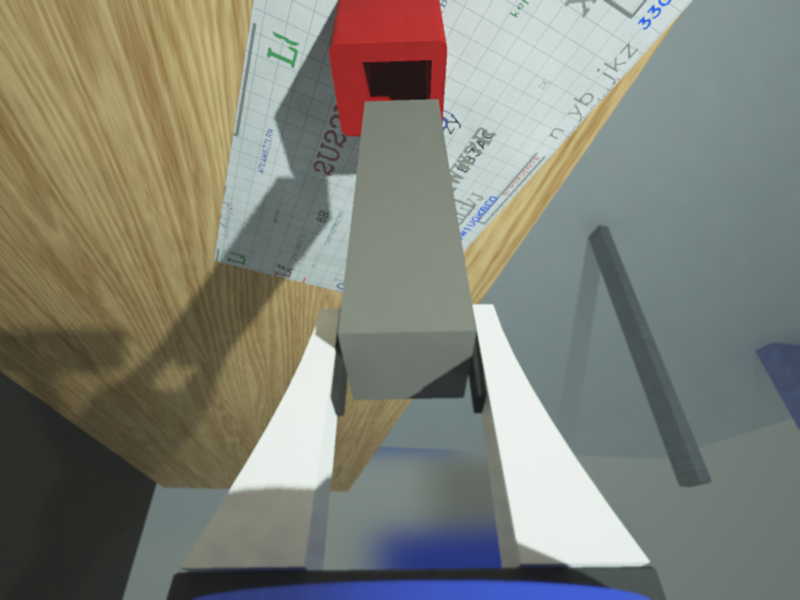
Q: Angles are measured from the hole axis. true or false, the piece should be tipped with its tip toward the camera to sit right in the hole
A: true
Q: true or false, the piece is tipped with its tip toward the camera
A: false
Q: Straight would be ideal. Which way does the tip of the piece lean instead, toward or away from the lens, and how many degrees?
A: Away from the lens, 8°
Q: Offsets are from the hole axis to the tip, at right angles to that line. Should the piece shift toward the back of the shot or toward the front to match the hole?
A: Toward the front
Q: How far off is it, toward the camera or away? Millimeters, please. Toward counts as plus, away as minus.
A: -3.3 mm
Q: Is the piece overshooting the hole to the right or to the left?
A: right
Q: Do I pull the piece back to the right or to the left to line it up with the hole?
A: left
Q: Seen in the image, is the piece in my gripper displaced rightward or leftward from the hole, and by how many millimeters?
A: Rightward, 1.6 mm
